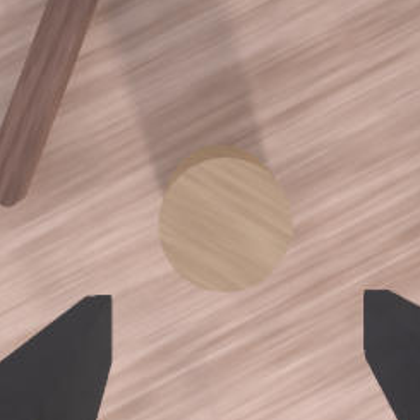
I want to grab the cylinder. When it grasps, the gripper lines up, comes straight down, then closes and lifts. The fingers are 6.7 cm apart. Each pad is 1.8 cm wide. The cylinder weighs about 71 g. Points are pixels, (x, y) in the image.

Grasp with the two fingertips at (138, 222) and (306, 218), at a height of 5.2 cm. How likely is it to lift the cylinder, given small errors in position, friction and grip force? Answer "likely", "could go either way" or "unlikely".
could go either way
